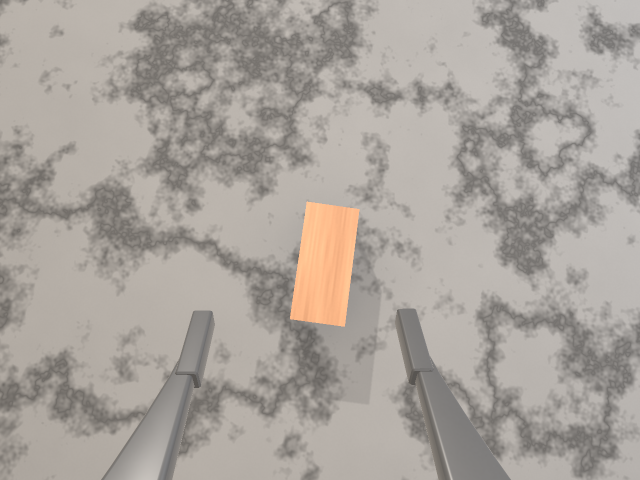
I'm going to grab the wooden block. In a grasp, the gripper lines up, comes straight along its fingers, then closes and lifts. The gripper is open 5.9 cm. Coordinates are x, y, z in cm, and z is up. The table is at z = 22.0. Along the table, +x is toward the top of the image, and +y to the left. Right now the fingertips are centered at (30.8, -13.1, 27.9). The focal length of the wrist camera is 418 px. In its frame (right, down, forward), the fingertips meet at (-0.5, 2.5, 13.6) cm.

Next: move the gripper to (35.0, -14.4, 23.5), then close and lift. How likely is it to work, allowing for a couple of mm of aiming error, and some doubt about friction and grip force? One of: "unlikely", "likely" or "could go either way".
likely

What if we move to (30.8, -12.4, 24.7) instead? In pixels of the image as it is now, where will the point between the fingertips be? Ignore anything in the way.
(287, 313)

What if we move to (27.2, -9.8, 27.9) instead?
(196, 435)

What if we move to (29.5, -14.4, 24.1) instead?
(335, 344)

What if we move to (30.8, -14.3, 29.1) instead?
(344, 317)

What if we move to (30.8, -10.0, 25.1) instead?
(224, 314)

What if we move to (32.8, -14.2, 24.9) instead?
(332, 264)

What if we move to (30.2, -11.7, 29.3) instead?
(257, 339)
